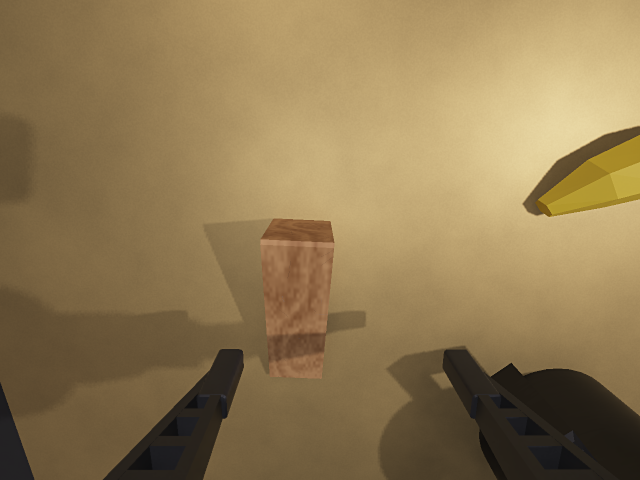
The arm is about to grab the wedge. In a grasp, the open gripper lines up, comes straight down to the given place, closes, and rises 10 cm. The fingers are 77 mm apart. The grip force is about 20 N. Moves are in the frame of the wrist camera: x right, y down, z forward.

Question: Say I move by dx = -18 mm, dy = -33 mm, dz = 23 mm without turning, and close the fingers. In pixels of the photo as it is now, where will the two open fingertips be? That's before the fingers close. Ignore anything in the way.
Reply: (213, 269) and (385, 270)

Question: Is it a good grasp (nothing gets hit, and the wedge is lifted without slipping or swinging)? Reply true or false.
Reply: true

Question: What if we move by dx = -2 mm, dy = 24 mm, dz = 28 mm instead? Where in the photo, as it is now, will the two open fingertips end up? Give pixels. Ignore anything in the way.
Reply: (252, 391) and (419, 391)

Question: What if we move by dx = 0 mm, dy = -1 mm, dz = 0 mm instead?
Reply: (243, 356) and (442, 357)

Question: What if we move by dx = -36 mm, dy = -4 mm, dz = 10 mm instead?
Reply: (162, 342) and (348, 342)

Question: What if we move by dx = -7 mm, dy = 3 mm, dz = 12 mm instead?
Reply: (232, 357) and (416, 358)
